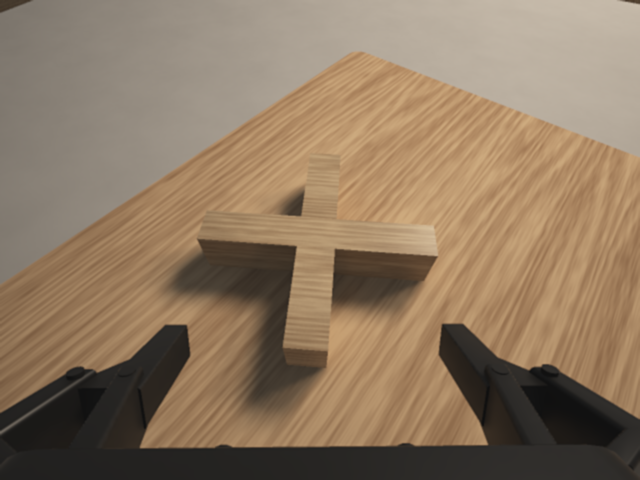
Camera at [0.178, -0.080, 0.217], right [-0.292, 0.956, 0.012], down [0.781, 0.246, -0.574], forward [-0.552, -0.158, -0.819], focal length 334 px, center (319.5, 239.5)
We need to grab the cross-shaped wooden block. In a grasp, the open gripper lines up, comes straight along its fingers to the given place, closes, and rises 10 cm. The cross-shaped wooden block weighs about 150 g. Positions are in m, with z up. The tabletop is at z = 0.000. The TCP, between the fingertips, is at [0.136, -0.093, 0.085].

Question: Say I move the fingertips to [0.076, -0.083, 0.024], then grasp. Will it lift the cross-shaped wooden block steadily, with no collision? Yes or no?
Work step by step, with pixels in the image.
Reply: Open fingertips: [280, 287] and [435, 287]
Their height above the table: 0.024 m
Way in: clear.
The fingers overlap it by 0.025 m from their tips.
Width at the pads: 0.029 m
Once gripped, the pads press on it head-on.
Weight: about 150 g
Center of mass: [317, 246]
The pads can hold that.
Answer: Yes
